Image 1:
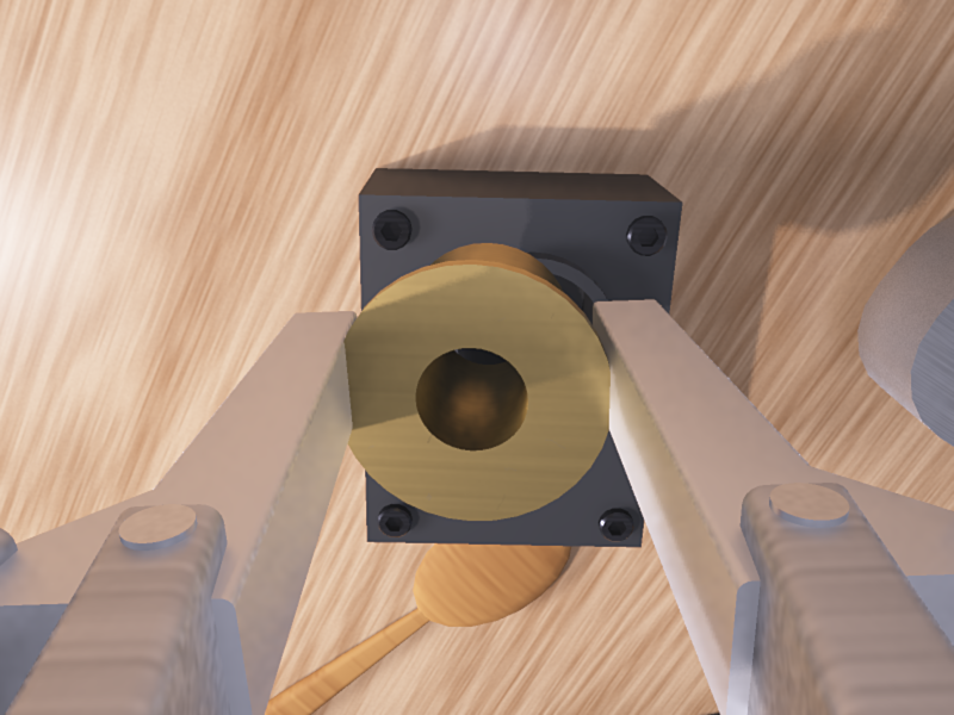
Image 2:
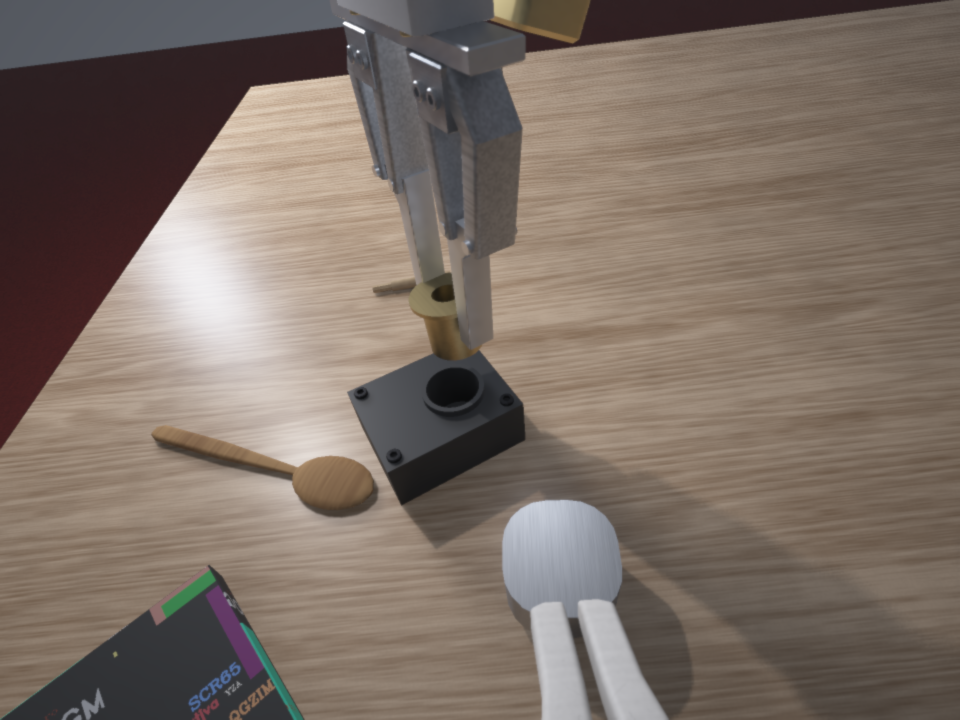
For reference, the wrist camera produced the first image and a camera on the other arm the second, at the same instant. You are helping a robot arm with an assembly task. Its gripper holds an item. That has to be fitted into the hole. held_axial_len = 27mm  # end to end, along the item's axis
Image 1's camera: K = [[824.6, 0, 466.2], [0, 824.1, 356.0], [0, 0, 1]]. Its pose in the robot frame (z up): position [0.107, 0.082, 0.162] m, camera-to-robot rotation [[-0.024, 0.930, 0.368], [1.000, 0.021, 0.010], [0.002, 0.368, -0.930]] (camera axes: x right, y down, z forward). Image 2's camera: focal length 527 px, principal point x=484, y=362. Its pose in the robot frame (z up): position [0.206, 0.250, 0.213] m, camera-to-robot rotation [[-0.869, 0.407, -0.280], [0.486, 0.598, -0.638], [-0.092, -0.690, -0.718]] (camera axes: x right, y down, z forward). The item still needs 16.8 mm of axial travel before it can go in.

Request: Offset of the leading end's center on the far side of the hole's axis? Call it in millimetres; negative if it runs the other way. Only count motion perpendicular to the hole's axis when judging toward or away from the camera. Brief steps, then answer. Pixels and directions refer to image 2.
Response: Image 2: leading end at x=457, y=343, hole at x=452, y=386
Image 1: leading end at x=487, y=323, hole at x=530, y=342
Let g be the gap along the axis, d the offset away from image 2's camera, and s the offset to the right in image 2
s ≈ 5.9 mm
In image 2 it looks 19.0 mm out along the axis: 0.67 g + 0.74 d - 0.01 s = 19.0
In image 1 it looks -4.0 mm out along the axis: 0.36 g - 0.51 d - 0.78 s = -4.0
Solving: g = 16.7 mm, d = 10.6 mm
Final answer: +10.6

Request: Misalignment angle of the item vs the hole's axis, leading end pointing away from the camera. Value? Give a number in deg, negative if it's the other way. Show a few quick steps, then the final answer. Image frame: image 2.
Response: If it were straight, the item would be seen about 47° from end-on
It's seen about 52° from end-on
Its rear end leans 52 - 47 = 5° away from the camera, so its leading end points toward the camera
Final answer: -5

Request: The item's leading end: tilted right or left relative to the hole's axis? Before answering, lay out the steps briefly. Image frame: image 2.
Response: Leading end at x=457, y=343
20 mm back along its center line: x=449, y=307
If it were straight, that would be at x=451, y=309
The difference has a component of 1.4 px left
At about 2.34 px/mm, that's 1.4 / 2.34 = 0.6 mm
Its rear end leans asin(0.6 / 20) = 2° that way, so its leading end points right
Final answer: right
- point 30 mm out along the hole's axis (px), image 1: x=547, y=420
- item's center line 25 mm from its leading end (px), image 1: x=473, y=392
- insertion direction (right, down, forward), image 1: [0.00, -0.37, 0.93]
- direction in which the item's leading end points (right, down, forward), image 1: [0.09, -0.36, 0.93]
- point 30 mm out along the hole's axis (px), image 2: x=442, y=340
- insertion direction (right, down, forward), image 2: [0.09, 0.69, 0.72]
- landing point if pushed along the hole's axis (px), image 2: x=461, y=368
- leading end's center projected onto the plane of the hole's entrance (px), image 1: x=484, y=289

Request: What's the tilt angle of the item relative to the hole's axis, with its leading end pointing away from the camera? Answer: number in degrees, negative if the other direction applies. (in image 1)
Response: +1
